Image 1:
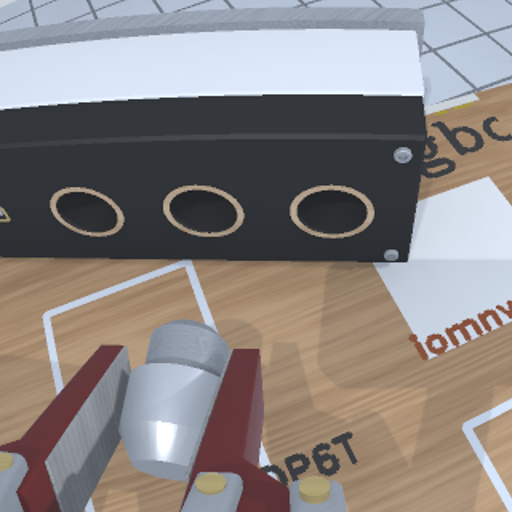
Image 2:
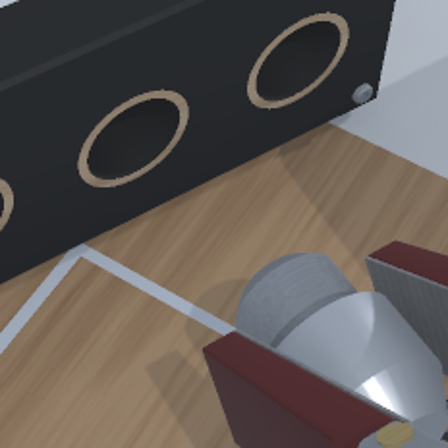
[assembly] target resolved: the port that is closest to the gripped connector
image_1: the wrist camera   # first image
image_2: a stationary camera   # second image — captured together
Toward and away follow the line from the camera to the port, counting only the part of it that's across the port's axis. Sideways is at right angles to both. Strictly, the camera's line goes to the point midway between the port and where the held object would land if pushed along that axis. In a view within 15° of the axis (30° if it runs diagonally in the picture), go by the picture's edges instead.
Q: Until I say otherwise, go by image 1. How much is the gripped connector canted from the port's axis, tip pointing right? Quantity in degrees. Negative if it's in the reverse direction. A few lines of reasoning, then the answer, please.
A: Tip at (191, 333)
30 mm back along its center line: (170, 453)
If it were straight, that would be at (175, 454)
The difference has a component of 4.3 px left
At about 4.57 px/mm, that's 4.3 / 4.57 = 0.9 mm
Its tail end leans asin(0.9 / 30) = 2° that way, so its tip points right
So: 2

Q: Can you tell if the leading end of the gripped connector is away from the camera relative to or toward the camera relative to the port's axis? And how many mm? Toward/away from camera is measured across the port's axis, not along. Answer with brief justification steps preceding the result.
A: Image 1: tip at (191, 333), port at (203, 212)
Image 2: tip at (274, 282), port at (134, 139)
Let g be the gap along the axis, d the offset away from image 1's camera, and s the offset to the right in image 1
s ≈ 2.4 mm
In image 1 it looks 28.8 mm out along the axis: 0.79 g + 0.61 d - 0.01 s = 28.8
In image 2 it looks 3.5 mm across the axis (right is positive): -0.65 d + 0.76 s = 3.5
Solving: g = 38.5 mm, d = -2.6 mm
So: toward, 2.6 mm

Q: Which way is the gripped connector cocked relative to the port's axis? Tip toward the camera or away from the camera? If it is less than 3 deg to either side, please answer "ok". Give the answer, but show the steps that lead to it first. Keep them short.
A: Tip at (191, 333)
30 mm back along its center line: (170, 453)
If it were straight, that would be at (175, 454)
The difference has a component of 0.6 px toward the camera
At about 1.1 px/mm, that's 0.6 / 1.1 = 0.5 mm
Its tail end leans asin(0.5 / 30) = 1° that way, so its tip points away from the camera
So: ok

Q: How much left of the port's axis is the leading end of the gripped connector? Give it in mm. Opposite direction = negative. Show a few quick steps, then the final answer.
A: Tip at (191, 333), port at (203, 212)
Gap along the axis ≈ 38.2 mm
Pushed straight in, it lands at (212, 208)
Its miss has a component of 8.7 px right
Scale that way ≈ 3.6 px/mm
Offset = 8.7 / 3.6 = 2.4 mm
So: -2.4

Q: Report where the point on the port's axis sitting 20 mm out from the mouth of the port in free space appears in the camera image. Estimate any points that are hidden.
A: (191, 273)

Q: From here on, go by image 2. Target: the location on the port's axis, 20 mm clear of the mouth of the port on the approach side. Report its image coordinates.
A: (196, 218)

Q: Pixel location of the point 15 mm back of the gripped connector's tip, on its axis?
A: (329, 351)

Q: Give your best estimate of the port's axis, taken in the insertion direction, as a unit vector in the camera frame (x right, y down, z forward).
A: [-0.51, -0.63, 0.58]

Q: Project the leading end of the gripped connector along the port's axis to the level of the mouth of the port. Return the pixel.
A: (148, 126)

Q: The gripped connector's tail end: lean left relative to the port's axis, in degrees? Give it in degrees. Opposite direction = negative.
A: 1

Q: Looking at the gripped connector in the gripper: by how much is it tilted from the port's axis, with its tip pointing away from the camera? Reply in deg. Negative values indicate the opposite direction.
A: 2

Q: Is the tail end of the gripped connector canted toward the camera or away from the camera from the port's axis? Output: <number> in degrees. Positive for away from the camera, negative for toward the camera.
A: -2
